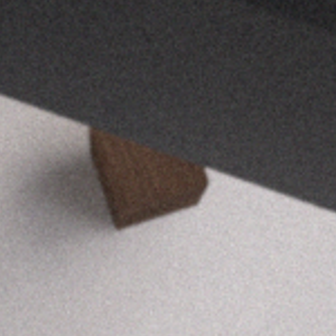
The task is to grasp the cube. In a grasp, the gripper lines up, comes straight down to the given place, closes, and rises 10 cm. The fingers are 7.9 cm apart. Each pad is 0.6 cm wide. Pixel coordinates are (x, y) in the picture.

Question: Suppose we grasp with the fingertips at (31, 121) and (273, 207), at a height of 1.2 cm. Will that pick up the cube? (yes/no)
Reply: yes
